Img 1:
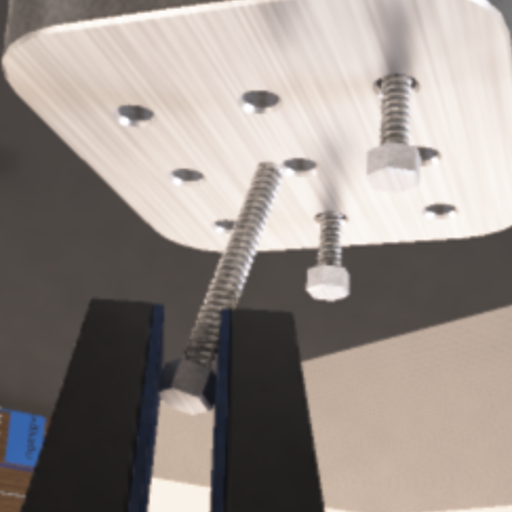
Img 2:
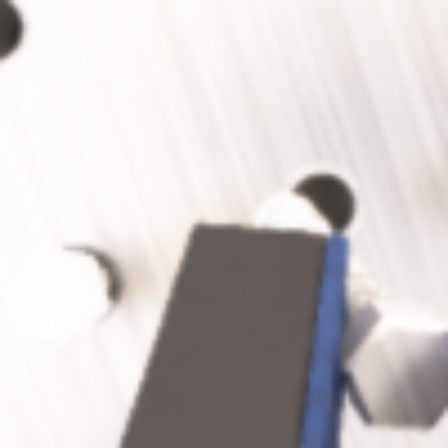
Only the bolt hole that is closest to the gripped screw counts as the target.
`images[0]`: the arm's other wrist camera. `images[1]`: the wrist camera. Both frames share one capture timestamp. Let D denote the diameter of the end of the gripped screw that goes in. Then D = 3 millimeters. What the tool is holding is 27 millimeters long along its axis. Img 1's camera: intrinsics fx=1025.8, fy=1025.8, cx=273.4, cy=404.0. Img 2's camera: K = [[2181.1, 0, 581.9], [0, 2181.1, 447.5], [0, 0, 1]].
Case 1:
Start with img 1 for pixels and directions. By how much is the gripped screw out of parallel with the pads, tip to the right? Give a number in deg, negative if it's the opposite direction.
15
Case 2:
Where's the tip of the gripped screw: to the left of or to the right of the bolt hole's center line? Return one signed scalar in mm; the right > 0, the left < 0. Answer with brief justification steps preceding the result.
Tip at [271, 170], bolt hole at [260, 102]
Gap along the axis ≈ 7.6 mm
Pushed straight in, it lands at [275, 100]
Its miss has a component of 14.6 px to the right
Scale that way ≈ 9.92 px/mm
Offset = 14.6 / 9.92 = 1.5 mm
So: 1.5
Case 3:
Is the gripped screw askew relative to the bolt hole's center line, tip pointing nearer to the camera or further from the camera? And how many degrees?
further, 12°
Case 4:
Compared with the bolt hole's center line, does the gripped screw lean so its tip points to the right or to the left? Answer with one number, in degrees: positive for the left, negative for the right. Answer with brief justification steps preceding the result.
Tip at [271, 170]
20 mm back along its center line: [206, 338]
If it were straight, that would be at [259, 364]
The difference has a component of 53.2 px to the left
At about 10.81 px/mm, that's 53.2 / 10.81 = 4.9 mm
Its back end leans asin(4.9 / 20) = 14° that way, so its tip points to the right
So: -14
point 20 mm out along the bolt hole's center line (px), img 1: [248, 289]
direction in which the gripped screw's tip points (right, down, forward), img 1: [0.29, -0.86, 0.42]
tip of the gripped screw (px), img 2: [285, 220]
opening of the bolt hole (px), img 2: [321, 206]
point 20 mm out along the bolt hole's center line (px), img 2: [301, 220]
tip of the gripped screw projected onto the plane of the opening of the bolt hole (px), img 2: [294, 214]
